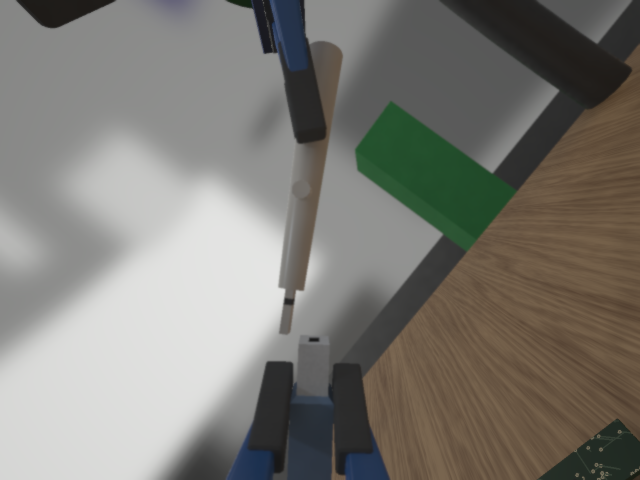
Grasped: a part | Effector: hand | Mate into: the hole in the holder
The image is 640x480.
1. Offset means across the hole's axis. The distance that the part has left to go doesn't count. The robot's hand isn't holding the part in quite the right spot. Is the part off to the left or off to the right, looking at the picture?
It's off to the left.
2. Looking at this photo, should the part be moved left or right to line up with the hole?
It should be moved right.
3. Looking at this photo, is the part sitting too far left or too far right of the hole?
It's sitting too far left.
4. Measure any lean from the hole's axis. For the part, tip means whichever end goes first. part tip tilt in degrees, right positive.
-6
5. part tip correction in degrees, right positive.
6
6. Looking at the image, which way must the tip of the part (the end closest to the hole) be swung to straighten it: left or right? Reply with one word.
right
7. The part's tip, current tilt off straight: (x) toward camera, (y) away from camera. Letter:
x
